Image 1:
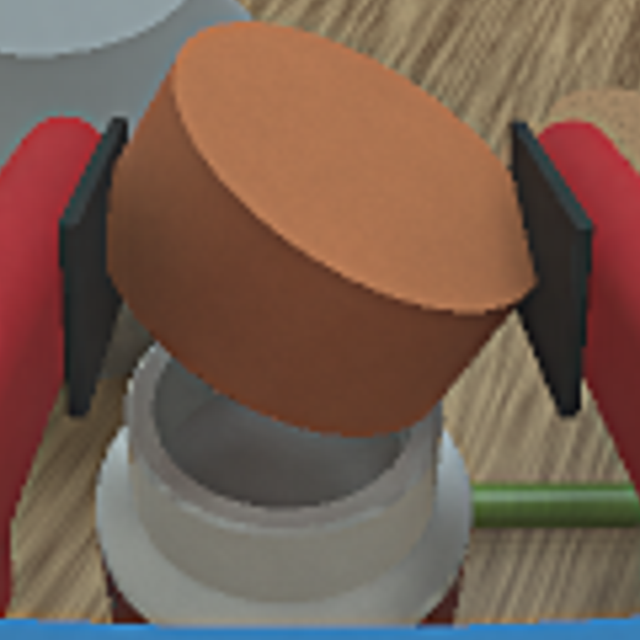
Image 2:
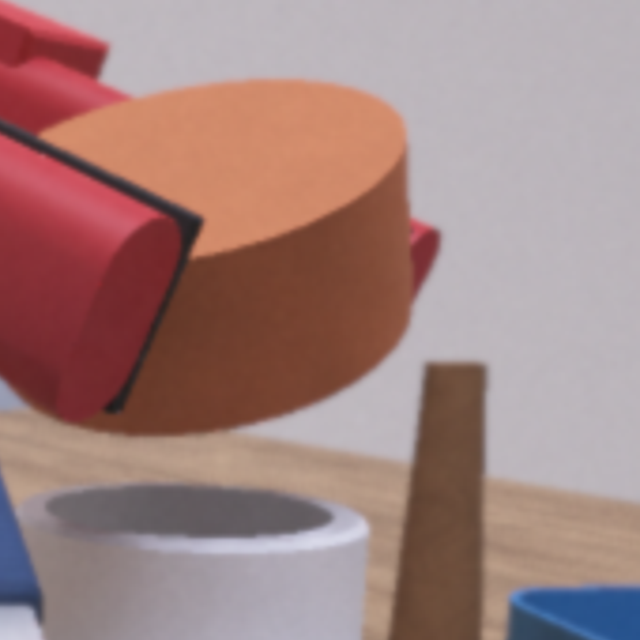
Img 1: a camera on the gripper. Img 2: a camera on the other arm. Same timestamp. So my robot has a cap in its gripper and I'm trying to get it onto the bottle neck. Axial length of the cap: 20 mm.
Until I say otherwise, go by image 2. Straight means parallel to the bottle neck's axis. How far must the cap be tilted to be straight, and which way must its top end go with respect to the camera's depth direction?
27 degrees, top end away from the camera
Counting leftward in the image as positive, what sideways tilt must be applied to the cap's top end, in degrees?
-9°
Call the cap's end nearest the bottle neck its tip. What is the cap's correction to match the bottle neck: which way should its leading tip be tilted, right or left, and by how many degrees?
Left, 9 degrees
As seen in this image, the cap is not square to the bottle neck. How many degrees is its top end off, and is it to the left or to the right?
9 degrees, to the left
